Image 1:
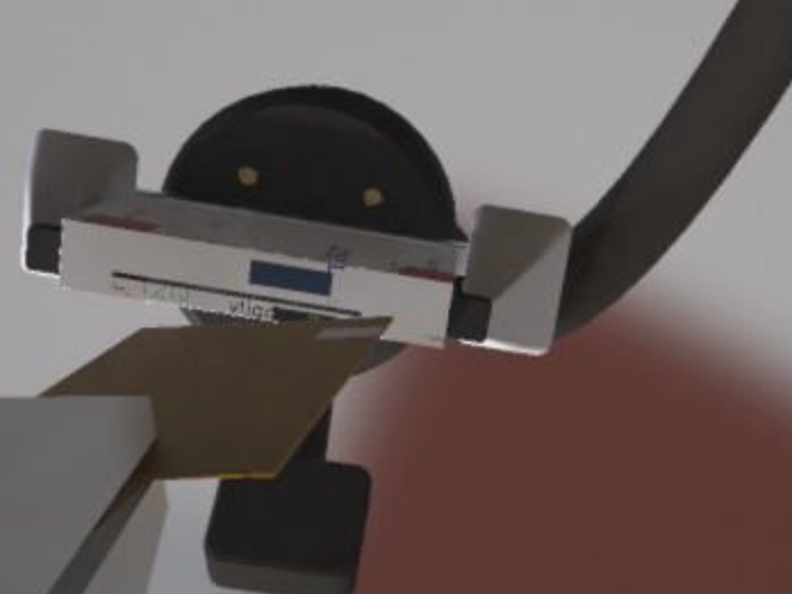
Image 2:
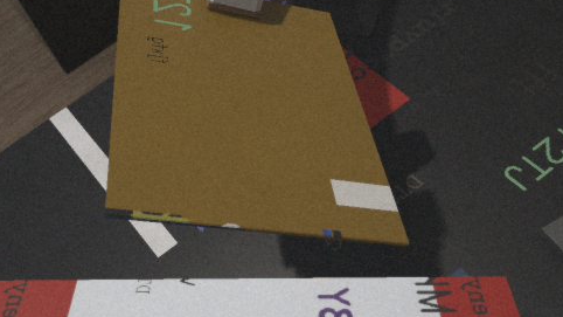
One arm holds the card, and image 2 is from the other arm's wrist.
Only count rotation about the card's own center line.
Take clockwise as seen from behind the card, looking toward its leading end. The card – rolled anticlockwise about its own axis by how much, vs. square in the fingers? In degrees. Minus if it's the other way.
-1
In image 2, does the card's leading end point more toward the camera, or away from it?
toward
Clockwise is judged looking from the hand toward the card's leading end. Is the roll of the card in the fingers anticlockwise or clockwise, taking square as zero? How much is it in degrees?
clockwise, 1 degree
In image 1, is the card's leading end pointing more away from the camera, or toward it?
away
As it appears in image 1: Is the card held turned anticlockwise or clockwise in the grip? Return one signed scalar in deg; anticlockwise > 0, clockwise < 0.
-1
